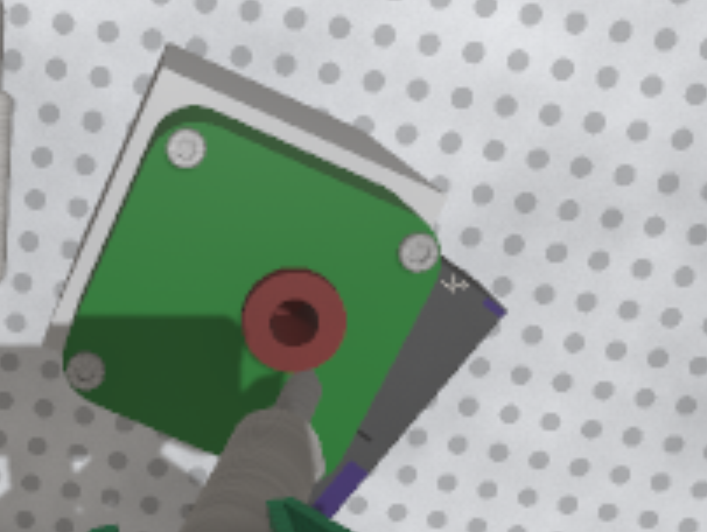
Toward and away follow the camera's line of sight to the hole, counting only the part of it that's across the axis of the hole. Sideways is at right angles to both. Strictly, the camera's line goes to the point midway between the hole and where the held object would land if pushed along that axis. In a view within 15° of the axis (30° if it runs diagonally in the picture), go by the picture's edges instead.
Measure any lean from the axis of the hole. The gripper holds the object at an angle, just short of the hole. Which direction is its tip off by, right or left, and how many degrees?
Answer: Right, 14 degrees
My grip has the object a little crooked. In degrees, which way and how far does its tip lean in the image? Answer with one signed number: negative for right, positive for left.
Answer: -14°
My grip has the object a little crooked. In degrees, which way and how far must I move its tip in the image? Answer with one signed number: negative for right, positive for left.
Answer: 14°
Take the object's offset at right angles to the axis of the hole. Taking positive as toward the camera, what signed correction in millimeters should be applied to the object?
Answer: +2.3 mm
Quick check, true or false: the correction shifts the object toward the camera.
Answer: True
